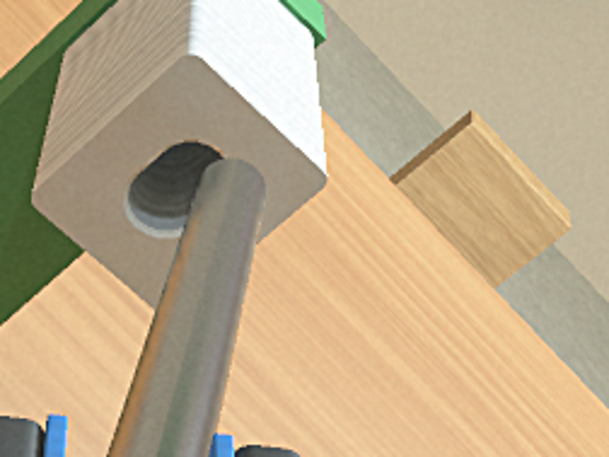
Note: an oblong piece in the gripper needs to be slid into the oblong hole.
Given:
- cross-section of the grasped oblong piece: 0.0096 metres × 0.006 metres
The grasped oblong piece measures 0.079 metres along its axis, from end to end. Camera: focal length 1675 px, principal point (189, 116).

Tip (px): (228, 209)
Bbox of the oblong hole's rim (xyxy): [127, 144, 229, 233]
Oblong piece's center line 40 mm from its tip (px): (174, 408)
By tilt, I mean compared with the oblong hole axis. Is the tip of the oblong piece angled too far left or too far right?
Too far right
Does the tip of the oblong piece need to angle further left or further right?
Further left
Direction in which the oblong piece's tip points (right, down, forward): [0.11, -0.27, 0.96]
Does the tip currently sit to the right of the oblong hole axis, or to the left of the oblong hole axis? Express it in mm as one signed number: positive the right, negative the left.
+4.7
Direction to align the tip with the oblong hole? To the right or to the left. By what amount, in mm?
Left, 4.7 mm
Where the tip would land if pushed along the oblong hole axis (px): (228, 140)
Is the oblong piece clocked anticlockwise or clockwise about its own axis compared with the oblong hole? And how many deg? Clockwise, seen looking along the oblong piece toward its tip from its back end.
Anticlockwise, 36 degrees
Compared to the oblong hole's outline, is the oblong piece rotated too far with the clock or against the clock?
against
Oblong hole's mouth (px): (178, 189)
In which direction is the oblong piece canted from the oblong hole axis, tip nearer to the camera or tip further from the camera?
Further
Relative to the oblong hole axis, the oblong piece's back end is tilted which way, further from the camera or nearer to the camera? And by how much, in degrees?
Nearer, 10 degrees
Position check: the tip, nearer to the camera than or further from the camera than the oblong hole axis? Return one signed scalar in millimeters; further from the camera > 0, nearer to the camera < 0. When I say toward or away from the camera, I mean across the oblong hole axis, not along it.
-5.5
